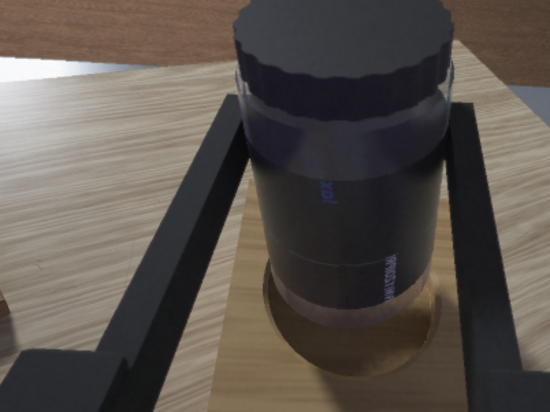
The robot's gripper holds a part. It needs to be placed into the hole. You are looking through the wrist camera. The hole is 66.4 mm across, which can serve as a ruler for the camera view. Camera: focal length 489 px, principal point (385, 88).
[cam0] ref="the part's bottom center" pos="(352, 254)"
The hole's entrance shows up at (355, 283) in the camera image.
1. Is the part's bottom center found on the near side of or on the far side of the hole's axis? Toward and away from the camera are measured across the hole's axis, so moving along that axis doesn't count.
far side

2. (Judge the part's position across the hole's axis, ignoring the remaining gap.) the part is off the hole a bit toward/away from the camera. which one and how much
away, 2.6 mm

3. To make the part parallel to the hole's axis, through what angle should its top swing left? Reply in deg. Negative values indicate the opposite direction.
-13
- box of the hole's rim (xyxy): [268, 214, 436, 373]
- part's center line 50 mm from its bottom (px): (349, 156)
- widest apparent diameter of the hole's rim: 173 px
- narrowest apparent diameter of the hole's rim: 155 px
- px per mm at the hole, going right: 2.6
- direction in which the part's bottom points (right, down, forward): [-0.02, 0.82, 0.58]
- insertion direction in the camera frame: [-0.24, 0.78, 0.58]

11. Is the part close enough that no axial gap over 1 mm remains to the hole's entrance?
no
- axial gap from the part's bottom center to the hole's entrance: 13.1 mm
